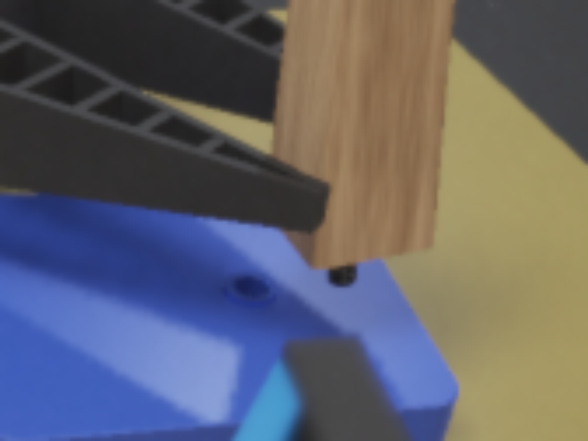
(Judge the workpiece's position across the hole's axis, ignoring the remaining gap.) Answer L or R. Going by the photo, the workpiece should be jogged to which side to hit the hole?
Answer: L
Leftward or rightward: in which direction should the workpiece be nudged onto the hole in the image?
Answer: Leftward
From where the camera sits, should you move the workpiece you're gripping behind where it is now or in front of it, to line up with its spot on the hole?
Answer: Behind
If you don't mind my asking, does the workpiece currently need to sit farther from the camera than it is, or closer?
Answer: farther
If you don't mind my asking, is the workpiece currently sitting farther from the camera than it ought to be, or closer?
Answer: closer
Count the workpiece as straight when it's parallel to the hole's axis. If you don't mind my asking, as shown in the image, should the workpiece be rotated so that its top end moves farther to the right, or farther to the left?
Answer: Its top end should move 5.2° farther to the right.
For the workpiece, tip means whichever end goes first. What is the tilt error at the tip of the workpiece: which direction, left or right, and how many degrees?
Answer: Right, 5.2°
